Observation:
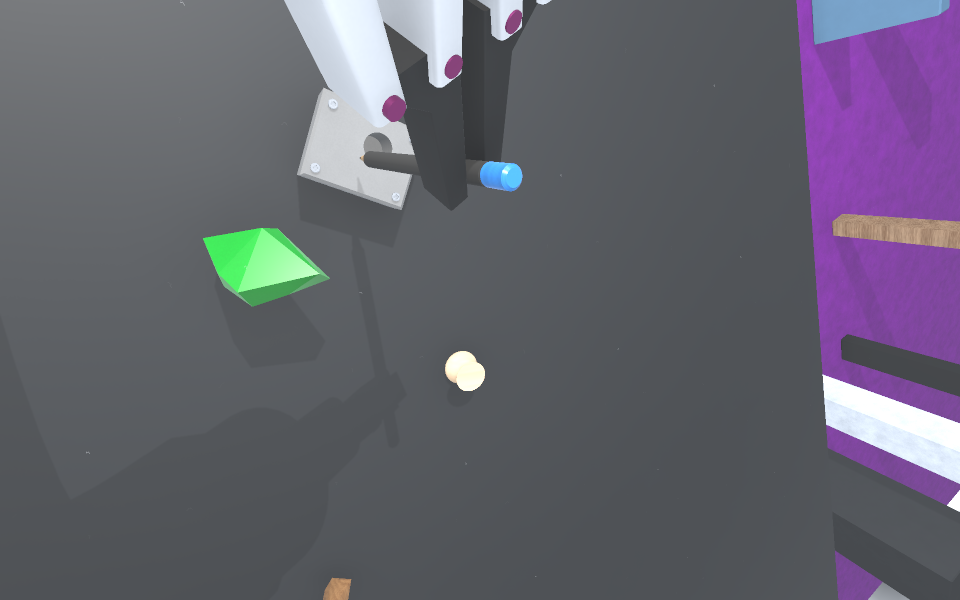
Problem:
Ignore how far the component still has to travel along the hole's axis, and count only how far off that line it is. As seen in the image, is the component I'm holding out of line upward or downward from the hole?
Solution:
downward
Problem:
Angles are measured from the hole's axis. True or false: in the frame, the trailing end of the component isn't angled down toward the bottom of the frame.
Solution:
False
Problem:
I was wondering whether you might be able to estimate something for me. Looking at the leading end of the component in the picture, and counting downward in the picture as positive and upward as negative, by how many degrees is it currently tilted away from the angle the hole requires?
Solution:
-4.1°
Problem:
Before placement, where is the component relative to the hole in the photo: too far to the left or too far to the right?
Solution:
It's too far to the left.
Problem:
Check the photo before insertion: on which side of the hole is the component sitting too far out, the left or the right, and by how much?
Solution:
The left, 10.8 mm
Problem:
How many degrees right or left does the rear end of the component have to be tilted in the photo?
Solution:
8.3° left.
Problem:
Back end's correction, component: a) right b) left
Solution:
b
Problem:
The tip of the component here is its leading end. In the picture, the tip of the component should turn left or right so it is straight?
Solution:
right
